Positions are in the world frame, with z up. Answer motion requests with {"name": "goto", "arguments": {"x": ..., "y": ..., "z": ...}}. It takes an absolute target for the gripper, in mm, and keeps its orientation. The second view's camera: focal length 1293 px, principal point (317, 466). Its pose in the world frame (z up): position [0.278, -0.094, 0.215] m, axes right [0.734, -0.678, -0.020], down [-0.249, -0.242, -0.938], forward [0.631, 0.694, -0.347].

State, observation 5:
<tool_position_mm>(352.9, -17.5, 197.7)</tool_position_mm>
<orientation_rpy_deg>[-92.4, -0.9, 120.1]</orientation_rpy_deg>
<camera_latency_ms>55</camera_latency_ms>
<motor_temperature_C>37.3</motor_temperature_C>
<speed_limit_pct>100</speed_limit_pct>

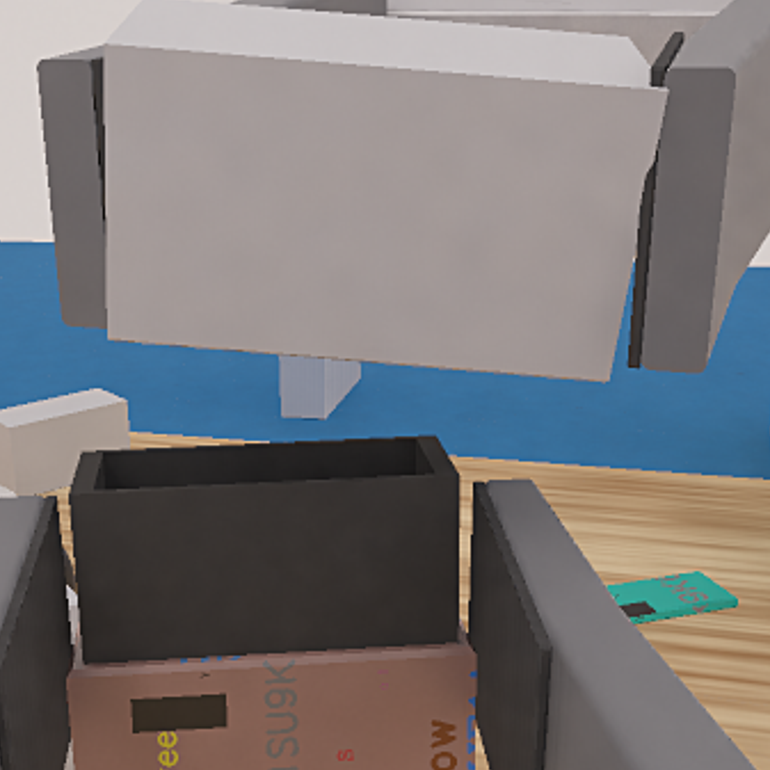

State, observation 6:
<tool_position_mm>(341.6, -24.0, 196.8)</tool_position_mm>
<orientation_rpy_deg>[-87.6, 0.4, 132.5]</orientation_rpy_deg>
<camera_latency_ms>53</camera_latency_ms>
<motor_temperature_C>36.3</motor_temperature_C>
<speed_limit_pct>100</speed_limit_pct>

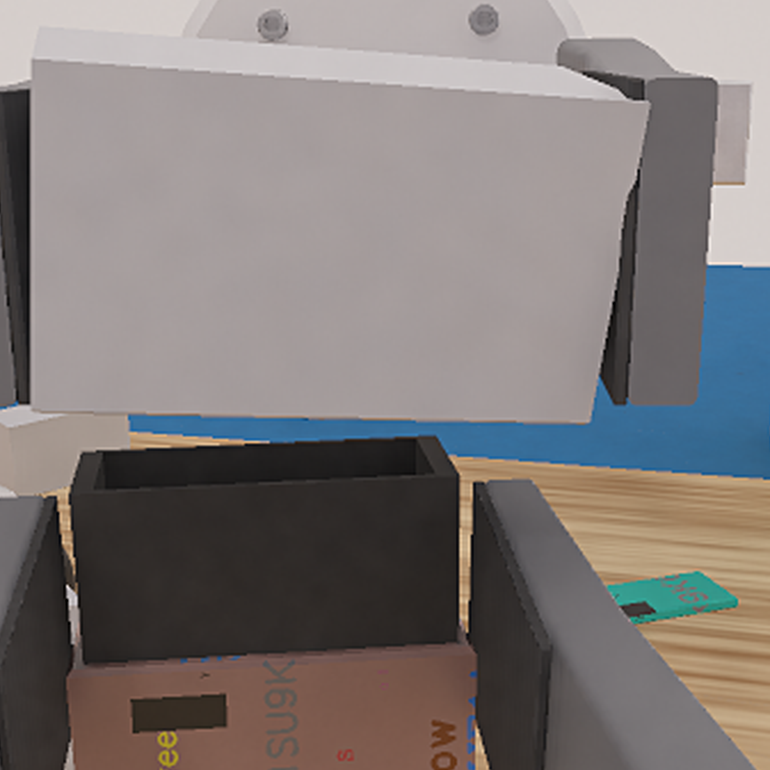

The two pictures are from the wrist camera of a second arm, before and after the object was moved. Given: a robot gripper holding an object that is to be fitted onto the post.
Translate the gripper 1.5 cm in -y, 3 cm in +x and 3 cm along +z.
{"name": "goto", "arguments": {"x": 371.6, "y": -39.0, "z": 226.8}}

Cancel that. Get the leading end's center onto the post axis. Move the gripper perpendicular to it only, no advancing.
{"name": "goto", "arguments": {"x": 352.6, "y": -5.5, "z": 195.9}}

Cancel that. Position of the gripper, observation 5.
(352.9, -17.5, 197.7)
